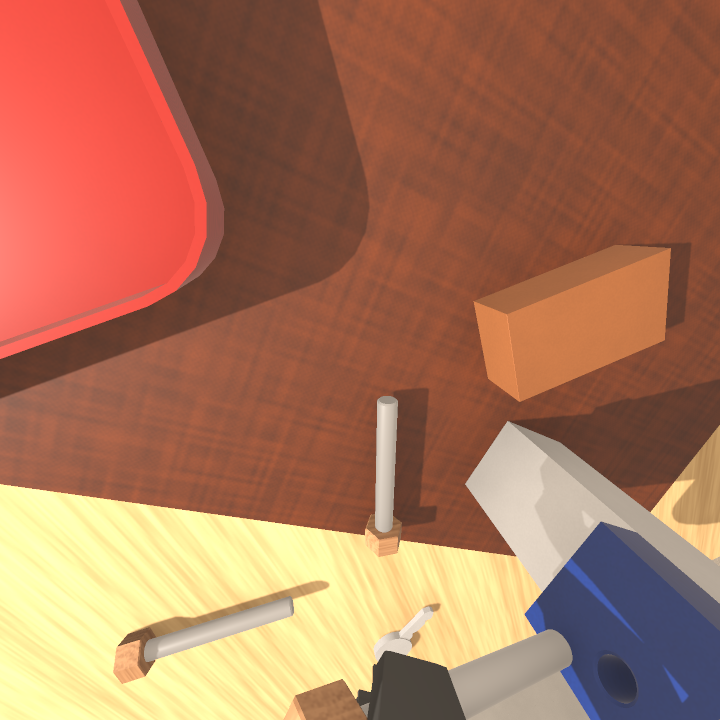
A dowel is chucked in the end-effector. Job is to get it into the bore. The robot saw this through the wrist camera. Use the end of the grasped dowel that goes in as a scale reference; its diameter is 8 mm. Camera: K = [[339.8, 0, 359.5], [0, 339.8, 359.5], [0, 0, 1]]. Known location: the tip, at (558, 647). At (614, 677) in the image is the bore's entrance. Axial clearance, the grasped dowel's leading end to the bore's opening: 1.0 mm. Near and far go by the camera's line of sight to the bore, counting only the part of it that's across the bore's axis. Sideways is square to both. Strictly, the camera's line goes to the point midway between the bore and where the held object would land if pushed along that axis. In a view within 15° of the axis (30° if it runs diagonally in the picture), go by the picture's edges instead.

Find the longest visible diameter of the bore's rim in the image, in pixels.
55 px
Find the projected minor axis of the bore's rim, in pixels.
32 px
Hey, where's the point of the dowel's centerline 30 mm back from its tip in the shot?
(483, 681)
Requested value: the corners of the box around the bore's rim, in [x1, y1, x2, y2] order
[595, 654, 634, 703]
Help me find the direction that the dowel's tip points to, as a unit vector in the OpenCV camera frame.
[0.86, 0.15, 0.49]
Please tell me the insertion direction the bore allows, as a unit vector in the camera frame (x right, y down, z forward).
[0.87, 0.36, 0.35]
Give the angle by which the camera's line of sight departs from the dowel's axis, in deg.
38°
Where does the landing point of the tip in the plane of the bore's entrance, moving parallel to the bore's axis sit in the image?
(560, 647)
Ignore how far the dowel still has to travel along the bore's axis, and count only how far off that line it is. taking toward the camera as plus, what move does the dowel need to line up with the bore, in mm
+12.4 mm
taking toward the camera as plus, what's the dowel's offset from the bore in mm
-12.4 mm
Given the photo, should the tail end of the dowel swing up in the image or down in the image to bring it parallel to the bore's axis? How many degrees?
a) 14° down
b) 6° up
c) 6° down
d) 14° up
d
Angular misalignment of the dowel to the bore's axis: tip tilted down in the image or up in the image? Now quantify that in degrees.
Up, 14°
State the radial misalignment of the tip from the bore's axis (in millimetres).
13.4 mm
